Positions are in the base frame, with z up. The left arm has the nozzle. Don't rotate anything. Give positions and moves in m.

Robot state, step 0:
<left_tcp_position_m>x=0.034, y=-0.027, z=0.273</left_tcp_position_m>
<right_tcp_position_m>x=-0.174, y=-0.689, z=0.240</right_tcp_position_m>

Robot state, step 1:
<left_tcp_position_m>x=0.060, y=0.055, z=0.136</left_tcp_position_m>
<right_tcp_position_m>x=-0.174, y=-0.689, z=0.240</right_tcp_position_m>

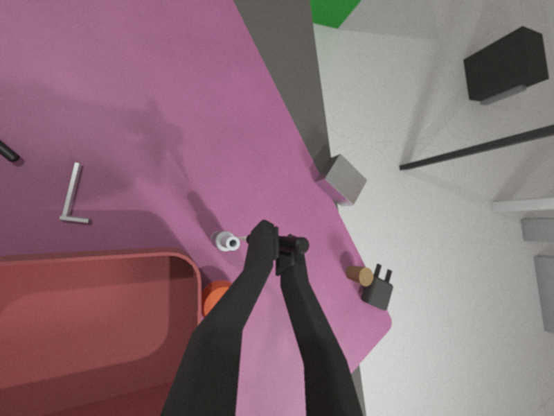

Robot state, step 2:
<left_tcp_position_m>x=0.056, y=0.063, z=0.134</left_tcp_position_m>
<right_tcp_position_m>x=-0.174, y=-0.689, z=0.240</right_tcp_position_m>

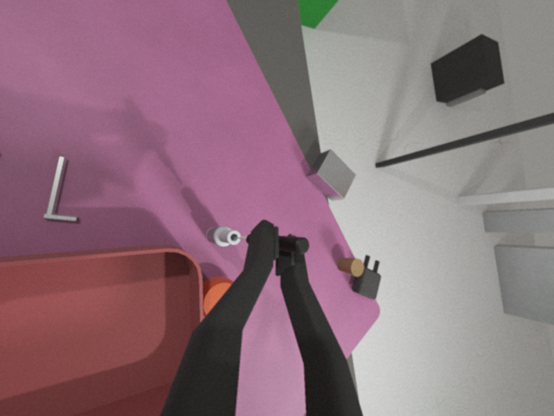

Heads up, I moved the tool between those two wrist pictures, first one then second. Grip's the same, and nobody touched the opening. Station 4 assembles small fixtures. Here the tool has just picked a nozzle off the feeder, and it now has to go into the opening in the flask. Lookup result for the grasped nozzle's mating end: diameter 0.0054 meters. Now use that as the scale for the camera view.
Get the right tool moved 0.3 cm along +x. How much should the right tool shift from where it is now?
x=0.003, y=0.000, z=0.000

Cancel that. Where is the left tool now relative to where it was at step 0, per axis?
x=0.022, y=0.090, z=-0.139
